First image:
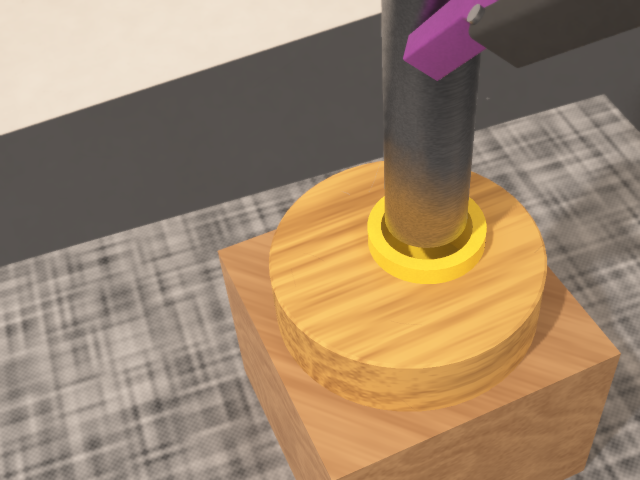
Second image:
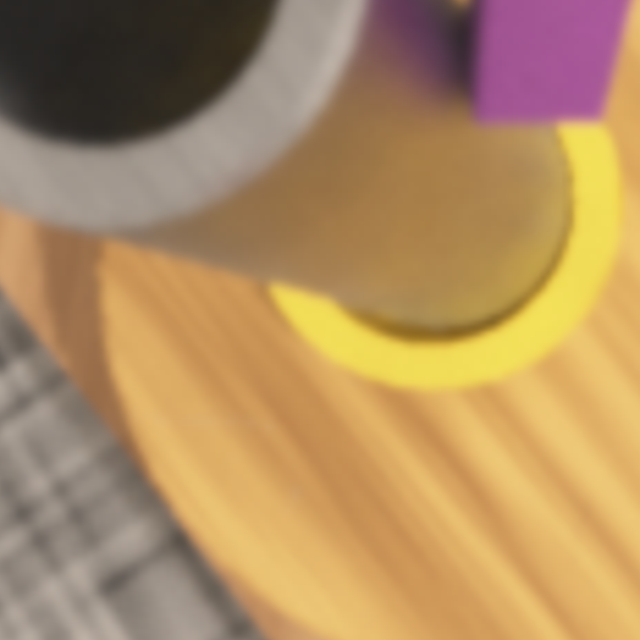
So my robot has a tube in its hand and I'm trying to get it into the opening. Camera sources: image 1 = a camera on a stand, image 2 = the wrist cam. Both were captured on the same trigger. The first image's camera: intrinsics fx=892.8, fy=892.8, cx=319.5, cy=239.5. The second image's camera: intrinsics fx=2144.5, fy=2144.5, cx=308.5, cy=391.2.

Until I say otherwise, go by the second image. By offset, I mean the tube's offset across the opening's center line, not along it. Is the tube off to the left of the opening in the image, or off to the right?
It's off to the right.
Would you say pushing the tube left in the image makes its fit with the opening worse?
No
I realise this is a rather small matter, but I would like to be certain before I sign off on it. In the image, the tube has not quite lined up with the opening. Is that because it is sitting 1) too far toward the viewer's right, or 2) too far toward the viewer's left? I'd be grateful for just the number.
1
